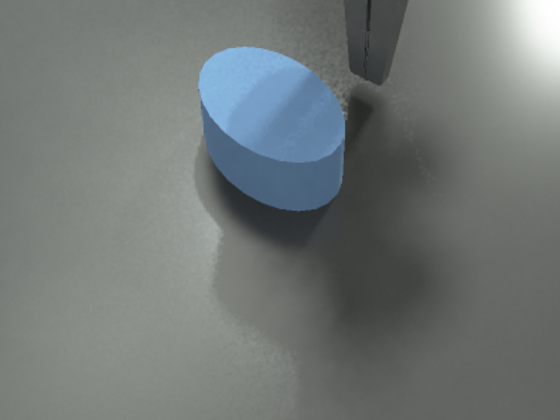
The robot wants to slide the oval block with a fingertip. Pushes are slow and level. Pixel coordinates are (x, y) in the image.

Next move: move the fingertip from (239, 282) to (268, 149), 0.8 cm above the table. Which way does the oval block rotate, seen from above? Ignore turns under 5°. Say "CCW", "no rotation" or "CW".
no rotation
